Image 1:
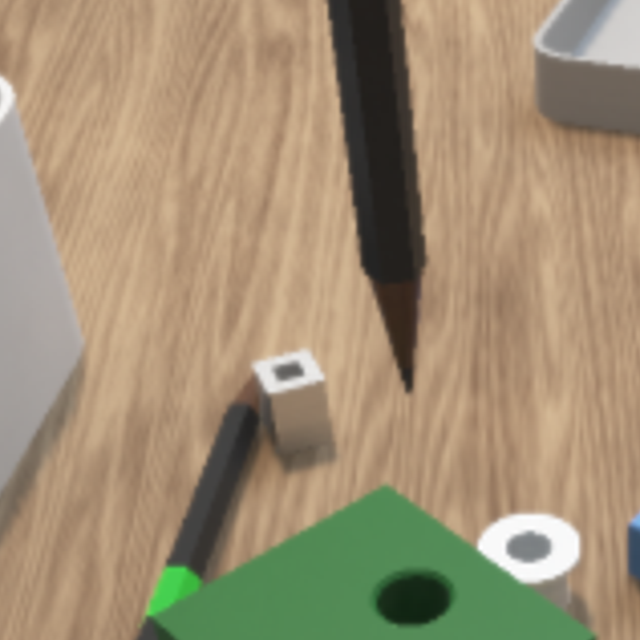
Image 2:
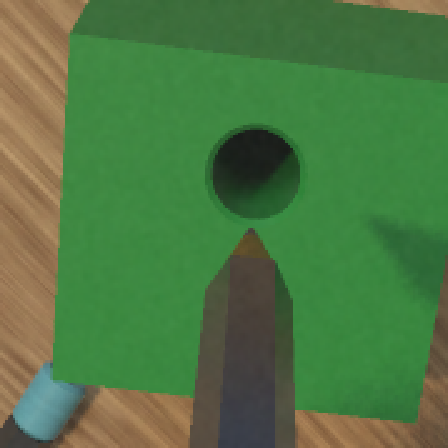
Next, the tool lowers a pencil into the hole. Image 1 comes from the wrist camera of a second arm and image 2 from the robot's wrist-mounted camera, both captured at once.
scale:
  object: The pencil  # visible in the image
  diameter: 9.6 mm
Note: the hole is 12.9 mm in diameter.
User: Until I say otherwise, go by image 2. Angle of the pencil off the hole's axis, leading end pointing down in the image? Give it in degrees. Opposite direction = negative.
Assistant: -0.3
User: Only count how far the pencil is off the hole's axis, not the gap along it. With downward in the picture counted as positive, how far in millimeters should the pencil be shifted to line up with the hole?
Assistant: +4.3 mm
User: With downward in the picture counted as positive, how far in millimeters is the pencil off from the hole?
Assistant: -4.3 mm
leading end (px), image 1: (408, 393)
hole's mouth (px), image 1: (413, 596)
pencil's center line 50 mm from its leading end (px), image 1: (374, 92)
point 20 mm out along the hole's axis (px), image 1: (402, 509)
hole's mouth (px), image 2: (256, 176)
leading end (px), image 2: (251, 231)
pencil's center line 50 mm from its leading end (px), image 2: (245, 390)
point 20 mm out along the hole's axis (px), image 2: (253, 216)
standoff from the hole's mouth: 41.2 mm
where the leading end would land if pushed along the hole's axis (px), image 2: (256, 146)
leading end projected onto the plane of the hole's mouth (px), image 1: (430, 583)
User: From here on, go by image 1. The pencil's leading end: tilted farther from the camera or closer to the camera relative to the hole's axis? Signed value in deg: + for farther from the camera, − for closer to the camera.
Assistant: 0.5
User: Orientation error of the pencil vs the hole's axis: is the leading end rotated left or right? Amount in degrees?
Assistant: 0.0°
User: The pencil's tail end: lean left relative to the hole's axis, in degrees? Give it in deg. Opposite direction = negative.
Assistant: 0.0
